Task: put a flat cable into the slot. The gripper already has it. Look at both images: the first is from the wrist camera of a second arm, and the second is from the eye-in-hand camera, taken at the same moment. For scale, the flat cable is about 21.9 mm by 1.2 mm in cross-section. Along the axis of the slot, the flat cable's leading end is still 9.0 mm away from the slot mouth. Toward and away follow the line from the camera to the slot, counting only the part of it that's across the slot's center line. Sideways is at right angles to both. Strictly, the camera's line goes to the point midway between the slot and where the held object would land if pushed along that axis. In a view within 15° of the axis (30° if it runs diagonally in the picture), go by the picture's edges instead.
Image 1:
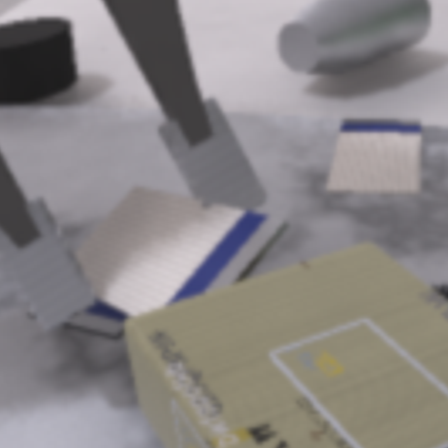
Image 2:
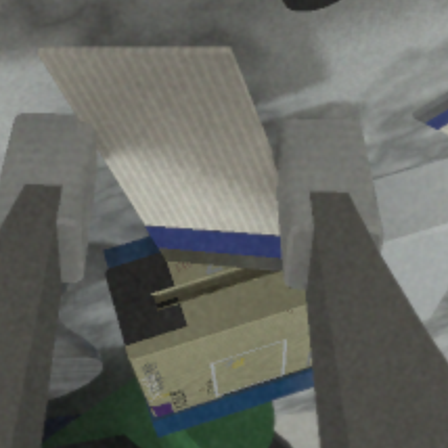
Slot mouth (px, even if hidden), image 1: (259, 324)
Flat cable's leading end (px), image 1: (238, 281)
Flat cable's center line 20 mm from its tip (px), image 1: (168, 256)
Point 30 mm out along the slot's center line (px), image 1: (174, 233)
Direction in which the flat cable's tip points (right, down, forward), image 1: [0.66, 0.25, -0.71]
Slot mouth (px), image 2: (229, 278)
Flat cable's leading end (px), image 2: (240, 263)
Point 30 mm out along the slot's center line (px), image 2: (222, 197)
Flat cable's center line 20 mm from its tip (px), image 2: (201, 188)
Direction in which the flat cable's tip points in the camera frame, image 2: [0.31, 0.60, 0.74]
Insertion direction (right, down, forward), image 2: [0.10, 0.50, 0.86]
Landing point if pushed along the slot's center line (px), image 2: (241, 284)
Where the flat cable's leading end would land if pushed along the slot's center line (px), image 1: (268, 312)
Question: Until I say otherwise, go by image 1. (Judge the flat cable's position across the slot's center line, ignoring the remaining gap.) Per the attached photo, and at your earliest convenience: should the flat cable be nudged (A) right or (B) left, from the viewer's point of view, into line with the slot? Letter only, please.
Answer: B
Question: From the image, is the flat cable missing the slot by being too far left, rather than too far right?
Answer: No
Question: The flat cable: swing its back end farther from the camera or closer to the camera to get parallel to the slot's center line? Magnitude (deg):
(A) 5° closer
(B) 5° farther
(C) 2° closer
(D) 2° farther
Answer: A
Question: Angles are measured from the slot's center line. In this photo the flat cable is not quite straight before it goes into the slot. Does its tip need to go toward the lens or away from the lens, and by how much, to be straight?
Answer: Away from the lens, 5°
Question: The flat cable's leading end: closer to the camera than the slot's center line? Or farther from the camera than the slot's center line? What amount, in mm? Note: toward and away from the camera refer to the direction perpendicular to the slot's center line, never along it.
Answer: 0.5 mm closer
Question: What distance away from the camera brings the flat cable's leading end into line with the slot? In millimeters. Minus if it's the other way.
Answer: 0.5
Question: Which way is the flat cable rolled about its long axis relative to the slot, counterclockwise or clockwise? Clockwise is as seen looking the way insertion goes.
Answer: Clockwise
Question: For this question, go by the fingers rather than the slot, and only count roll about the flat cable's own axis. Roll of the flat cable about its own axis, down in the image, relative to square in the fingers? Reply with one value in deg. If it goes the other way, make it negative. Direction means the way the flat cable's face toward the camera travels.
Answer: 13
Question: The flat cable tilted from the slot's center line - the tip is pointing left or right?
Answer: Right
